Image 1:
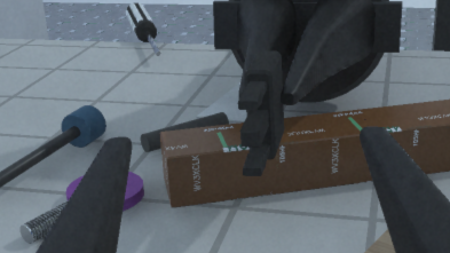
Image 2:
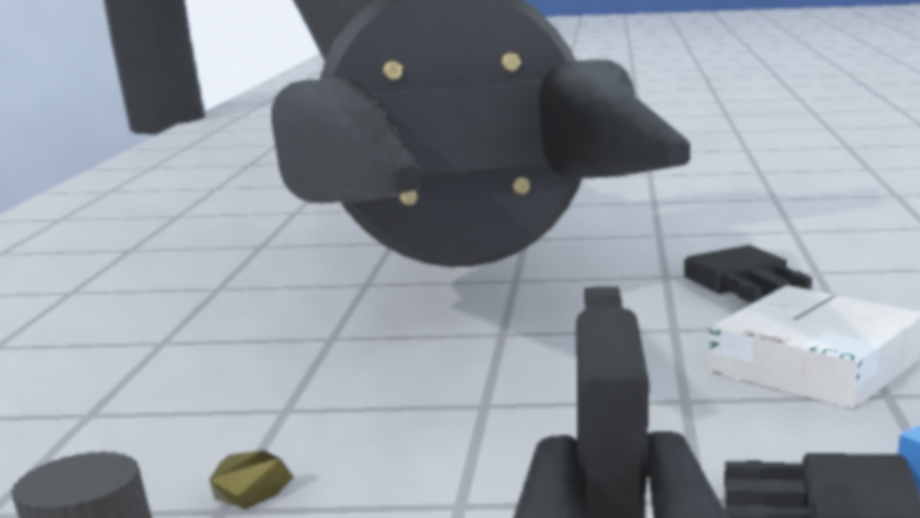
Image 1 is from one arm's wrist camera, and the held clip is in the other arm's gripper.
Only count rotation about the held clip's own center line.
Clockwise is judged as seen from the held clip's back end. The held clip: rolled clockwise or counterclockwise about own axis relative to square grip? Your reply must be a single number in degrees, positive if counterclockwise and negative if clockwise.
-1.8

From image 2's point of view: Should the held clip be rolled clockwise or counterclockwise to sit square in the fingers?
Counterclockwise

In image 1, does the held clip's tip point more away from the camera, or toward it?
Toward
